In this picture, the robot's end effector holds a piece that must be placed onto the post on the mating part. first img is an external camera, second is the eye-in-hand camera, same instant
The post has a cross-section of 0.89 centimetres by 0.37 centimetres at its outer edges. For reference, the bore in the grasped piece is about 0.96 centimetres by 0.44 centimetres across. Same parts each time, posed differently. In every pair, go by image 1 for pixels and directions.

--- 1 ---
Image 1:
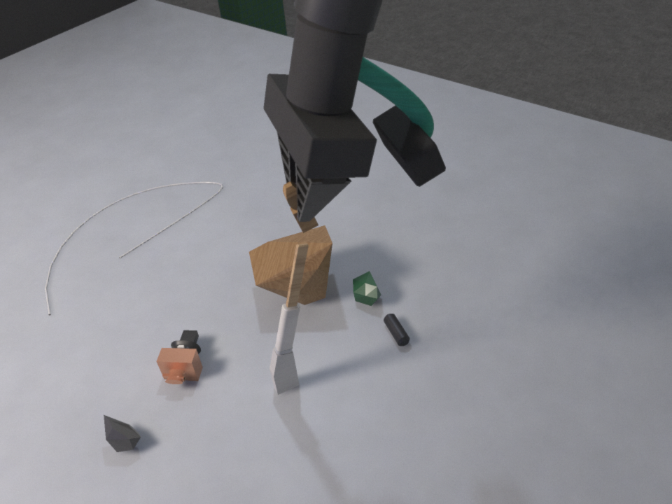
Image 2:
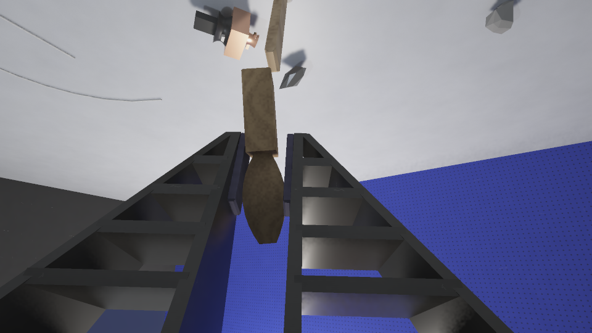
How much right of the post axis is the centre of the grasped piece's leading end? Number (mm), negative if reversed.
2.5
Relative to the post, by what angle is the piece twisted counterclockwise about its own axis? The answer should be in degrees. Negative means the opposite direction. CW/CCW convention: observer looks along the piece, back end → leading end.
-7
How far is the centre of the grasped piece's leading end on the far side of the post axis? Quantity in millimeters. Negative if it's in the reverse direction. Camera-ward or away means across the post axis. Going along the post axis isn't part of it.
3.7
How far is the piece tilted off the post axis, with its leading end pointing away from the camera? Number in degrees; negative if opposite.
19
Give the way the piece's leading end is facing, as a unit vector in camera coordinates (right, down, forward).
[0.29, 0.60, 0.75]

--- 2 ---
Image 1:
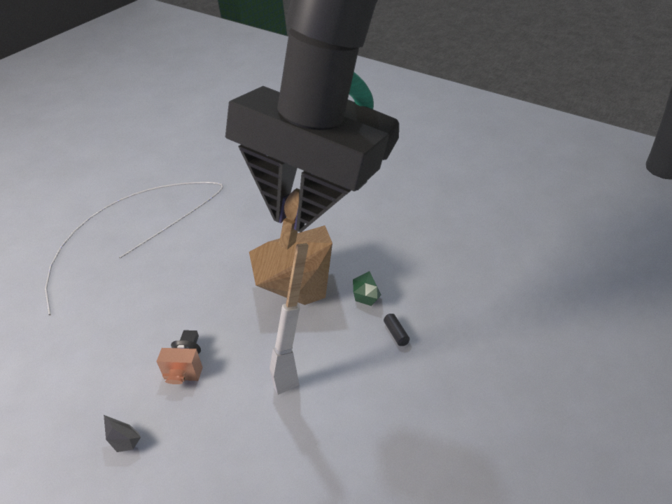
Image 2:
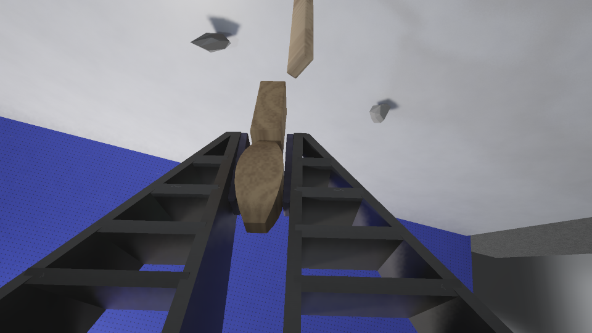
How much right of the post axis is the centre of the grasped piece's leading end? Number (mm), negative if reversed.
-11.4
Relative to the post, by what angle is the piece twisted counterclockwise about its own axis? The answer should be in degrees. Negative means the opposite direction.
37
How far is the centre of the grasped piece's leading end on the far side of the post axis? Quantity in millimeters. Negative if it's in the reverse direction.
-6.1
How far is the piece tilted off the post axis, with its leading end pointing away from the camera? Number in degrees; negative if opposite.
-3
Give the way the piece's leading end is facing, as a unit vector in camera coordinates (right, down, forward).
[-0.20, 0.83, 0.52]

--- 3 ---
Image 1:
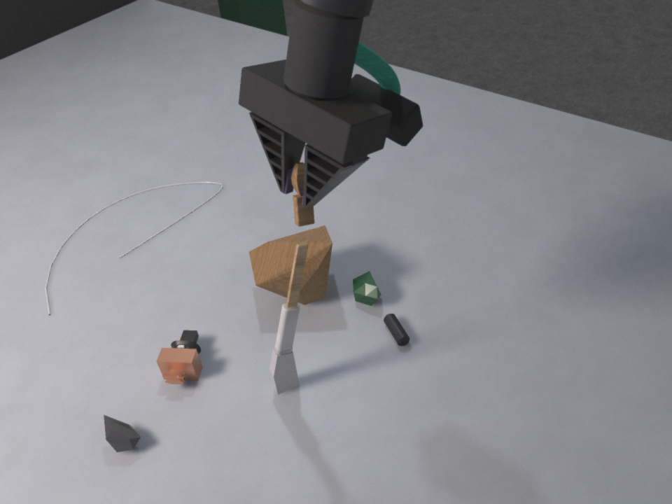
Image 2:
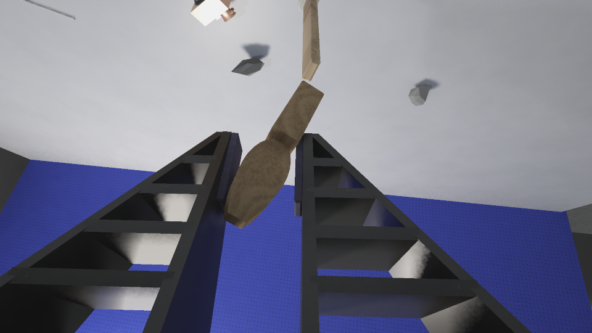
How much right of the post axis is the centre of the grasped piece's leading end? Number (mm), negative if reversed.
-1.2
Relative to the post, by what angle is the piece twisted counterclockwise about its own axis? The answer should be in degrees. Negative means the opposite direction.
-1
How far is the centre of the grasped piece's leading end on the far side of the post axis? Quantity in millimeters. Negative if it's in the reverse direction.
1.8
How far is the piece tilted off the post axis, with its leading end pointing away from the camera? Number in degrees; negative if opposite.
-14
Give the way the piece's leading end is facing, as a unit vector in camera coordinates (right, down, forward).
[0.05, 0.93, 0.35]

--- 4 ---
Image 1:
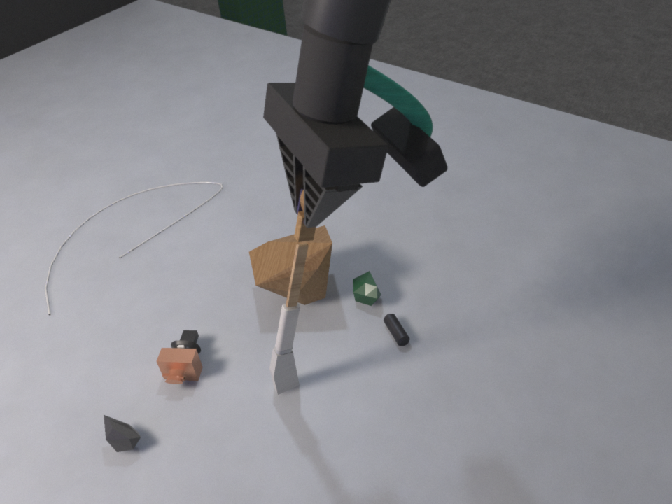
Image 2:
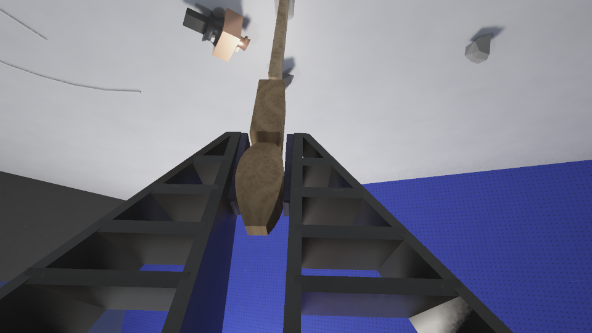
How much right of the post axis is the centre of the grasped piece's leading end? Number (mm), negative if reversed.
0.0
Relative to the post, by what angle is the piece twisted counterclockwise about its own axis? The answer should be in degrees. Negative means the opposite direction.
0
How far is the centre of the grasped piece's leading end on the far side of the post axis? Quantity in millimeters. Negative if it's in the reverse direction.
0.0
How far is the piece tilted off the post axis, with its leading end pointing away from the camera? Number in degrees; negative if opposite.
0
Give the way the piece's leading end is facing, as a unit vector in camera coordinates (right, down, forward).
[-0.18, 0.80, 0.57]

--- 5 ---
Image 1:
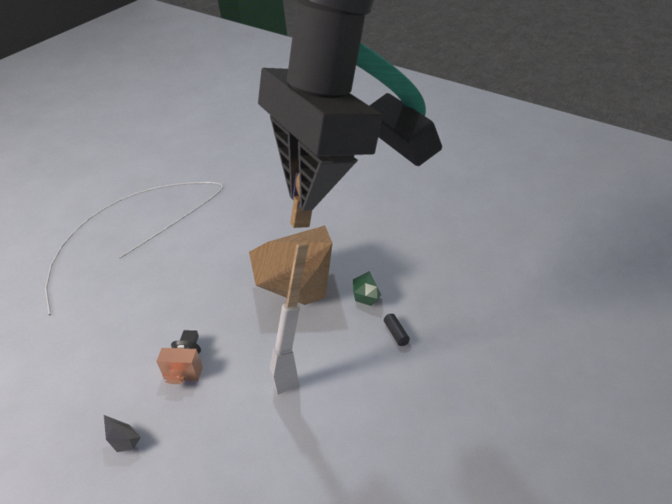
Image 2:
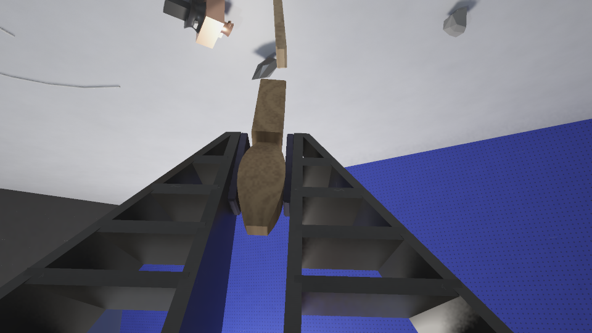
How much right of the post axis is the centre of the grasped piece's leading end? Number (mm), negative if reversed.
-4.6
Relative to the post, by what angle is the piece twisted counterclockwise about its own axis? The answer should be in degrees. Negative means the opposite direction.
-4
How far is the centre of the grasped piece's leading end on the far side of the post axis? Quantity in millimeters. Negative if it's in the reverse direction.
1.4
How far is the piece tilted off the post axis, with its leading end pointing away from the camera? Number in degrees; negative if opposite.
-6
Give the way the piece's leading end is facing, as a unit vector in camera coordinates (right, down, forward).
[-0.16, 0.86, 0.48]

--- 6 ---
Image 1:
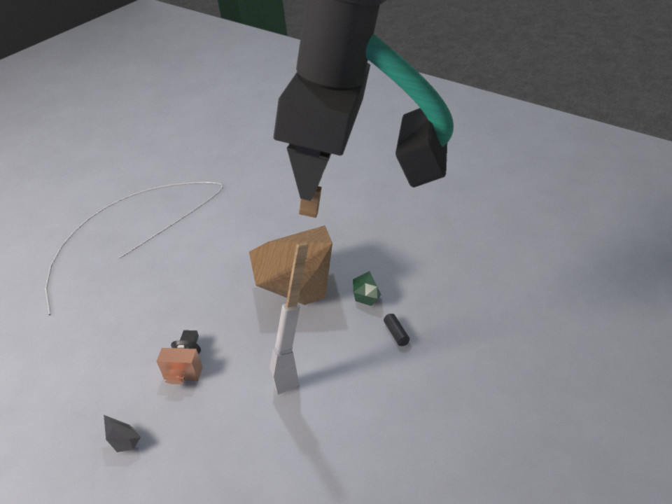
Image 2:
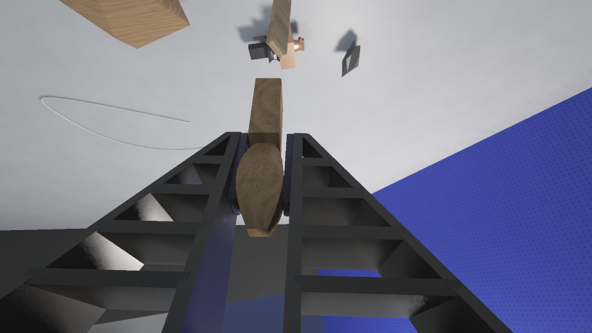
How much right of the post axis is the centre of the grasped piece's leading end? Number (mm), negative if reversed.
0.1
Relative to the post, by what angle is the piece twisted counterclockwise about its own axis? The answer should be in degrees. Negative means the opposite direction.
-36
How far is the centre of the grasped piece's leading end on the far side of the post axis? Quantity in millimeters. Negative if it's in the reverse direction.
0.0
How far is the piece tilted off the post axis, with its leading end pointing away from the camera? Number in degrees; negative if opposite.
1
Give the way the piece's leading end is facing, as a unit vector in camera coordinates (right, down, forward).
[-0.14, 0.80, 0.59]
